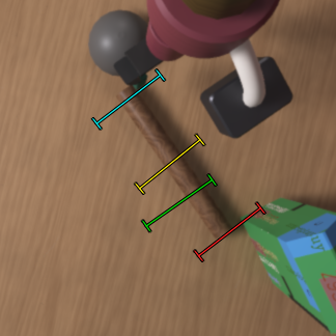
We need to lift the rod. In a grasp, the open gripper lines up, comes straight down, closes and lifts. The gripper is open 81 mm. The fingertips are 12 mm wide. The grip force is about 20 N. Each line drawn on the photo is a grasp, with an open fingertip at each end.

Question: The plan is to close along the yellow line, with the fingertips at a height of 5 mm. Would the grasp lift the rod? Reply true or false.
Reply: true
